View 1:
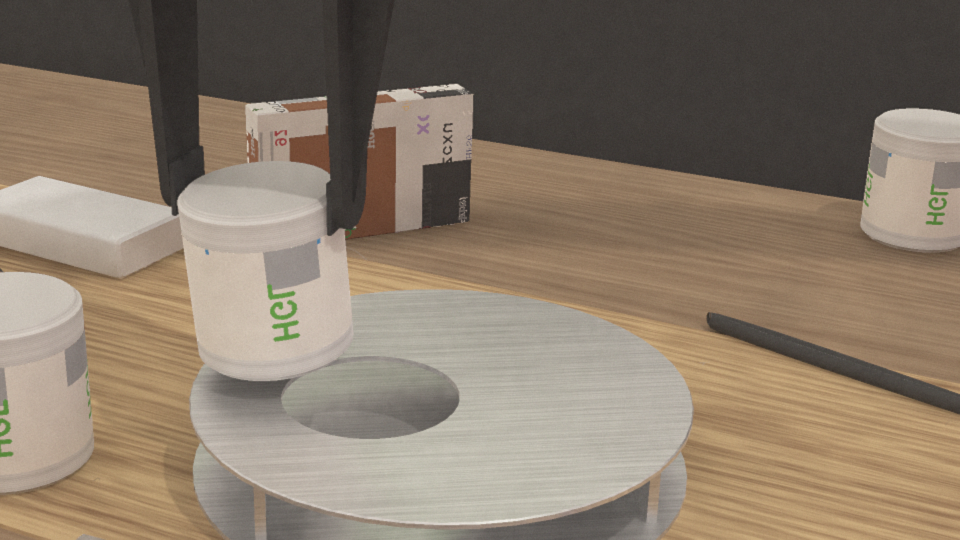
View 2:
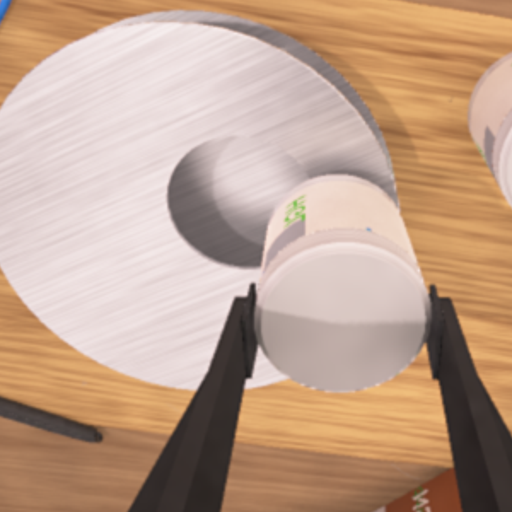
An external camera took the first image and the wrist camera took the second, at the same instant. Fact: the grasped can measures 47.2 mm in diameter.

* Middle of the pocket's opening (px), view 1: (371, 395)
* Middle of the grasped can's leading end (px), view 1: (277, 346)
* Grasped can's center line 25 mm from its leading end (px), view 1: (268, 272)
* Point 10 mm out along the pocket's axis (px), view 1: (371, 365)
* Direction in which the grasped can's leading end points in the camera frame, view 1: [0.04, 0.91, 0.42]
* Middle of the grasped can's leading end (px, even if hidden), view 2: (335, 236)
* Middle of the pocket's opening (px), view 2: (242, 206)
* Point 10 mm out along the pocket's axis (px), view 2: (237, 220)
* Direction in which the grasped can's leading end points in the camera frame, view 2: [-0.05, -0.37, 0.93]
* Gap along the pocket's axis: 7 mm
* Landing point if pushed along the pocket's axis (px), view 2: (336, 225)
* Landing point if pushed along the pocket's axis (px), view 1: (277, 368)
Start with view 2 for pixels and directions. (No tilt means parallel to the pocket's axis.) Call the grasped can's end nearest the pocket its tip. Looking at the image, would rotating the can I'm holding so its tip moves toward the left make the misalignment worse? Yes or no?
Yes
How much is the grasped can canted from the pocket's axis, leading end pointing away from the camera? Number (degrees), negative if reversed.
4
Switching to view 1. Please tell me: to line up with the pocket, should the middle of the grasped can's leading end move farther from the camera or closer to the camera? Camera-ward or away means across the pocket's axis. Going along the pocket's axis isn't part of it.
Closer
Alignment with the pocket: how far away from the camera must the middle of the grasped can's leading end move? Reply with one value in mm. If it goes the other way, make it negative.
-19
